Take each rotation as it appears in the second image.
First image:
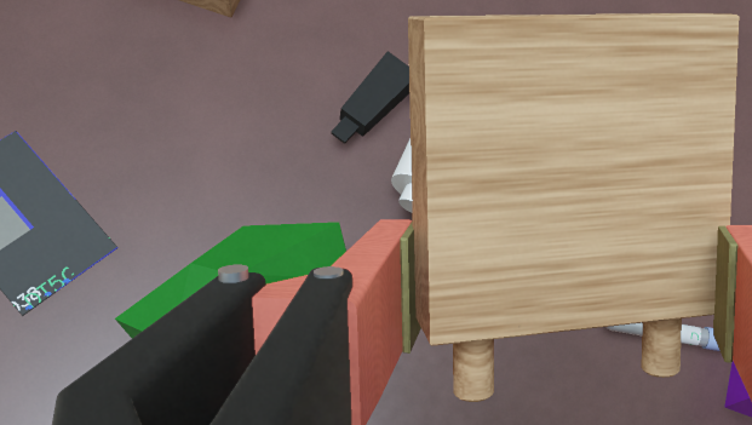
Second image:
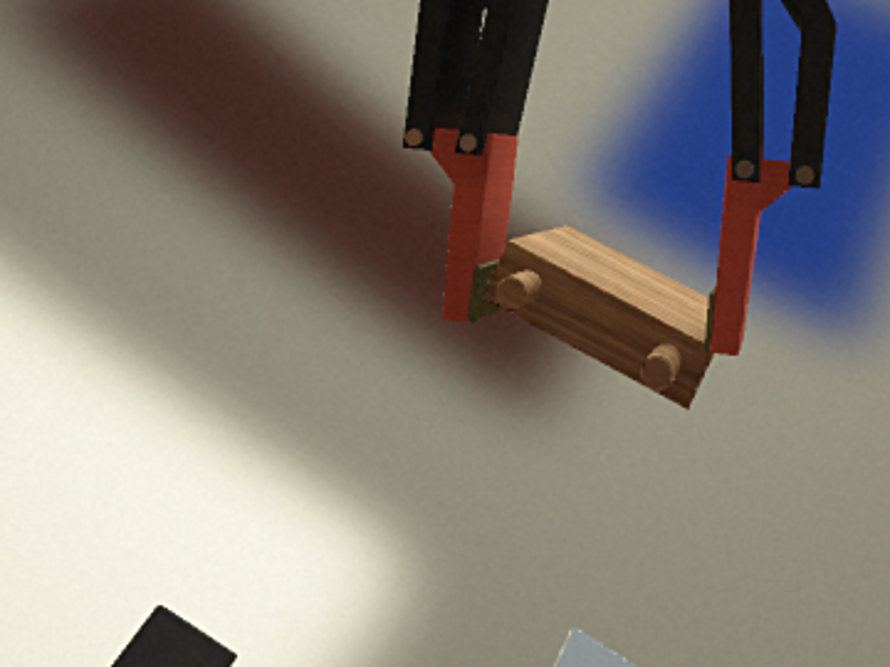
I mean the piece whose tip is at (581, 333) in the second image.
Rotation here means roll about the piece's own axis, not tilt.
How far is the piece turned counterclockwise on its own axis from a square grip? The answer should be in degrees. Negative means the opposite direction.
-20.1
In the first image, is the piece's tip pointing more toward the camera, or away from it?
Away
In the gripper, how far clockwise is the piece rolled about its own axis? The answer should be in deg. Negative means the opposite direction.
20.1
